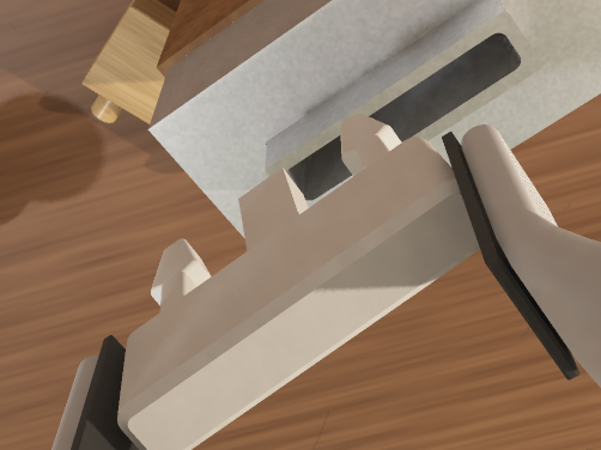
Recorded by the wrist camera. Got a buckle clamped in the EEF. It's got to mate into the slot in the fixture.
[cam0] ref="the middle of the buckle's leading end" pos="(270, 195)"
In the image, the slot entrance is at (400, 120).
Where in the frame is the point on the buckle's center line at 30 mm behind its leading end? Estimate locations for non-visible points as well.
(297, 296)

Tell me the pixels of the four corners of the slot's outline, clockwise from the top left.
(281, 173), (501, 28), (525, 63), (307, 204)

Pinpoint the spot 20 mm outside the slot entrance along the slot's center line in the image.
(418, 189)

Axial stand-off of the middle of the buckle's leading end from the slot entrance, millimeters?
12.3 mm

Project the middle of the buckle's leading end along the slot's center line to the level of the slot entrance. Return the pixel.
(272, 153)

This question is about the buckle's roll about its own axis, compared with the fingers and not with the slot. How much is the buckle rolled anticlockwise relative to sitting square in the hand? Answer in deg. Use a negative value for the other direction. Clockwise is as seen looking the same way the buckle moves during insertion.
0

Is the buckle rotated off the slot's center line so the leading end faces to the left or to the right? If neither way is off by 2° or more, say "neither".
Left

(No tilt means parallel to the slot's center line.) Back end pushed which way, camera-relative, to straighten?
Away from the camera.

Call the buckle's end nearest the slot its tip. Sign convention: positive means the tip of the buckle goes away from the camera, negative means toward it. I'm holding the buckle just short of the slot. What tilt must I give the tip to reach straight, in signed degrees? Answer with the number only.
-9

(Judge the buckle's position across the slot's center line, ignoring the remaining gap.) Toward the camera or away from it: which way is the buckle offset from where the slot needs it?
Away

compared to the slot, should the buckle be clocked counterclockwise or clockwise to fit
counterclockwise

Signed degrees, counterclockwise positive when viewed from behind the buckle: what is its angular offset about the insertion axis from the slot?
-2
